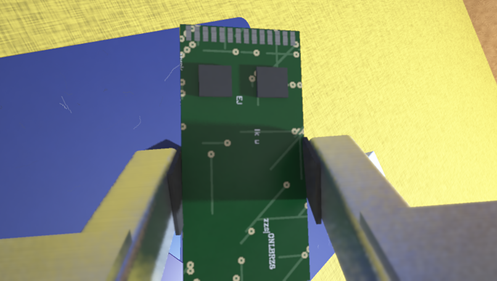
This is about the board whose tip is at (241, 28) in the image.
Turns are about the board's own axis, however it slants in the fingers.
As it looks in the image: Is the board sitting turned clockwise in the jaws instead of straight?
yes
